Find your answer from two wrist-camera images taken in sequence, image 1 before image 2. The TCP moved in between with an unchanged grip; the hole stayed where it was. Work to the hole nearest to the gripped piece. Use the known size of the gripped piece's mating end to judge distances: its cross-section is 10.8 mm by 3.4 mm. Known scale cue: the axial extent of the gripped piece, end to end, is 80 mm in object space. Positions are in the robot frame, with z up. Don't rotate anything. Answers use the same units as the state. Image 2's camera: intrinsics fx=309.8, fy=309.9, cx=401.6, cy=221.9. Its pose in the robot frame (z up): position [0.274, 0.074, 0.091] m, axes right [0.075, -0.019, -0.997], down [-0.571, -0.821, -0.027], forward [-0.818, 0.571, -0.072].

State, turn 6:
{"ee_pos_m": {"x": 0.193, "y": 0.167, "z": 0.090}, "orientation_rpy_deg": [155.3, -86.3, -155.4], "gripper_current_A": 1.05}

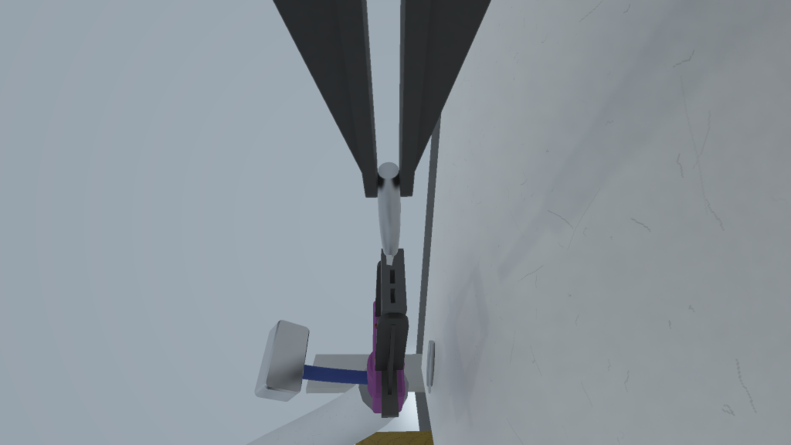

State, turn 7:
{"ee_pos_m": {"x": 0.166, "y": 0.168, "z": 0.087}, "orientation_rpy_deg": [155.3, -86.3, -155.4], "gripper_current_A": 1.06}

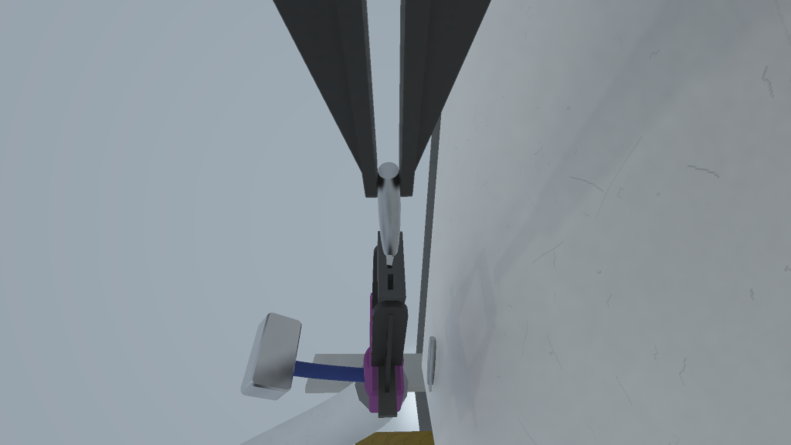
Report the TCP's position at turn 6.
{"x": 0.193, "y": 0.167, "z": 0.090}
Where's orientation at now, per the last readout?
[155.3, -86.3, -155.4]
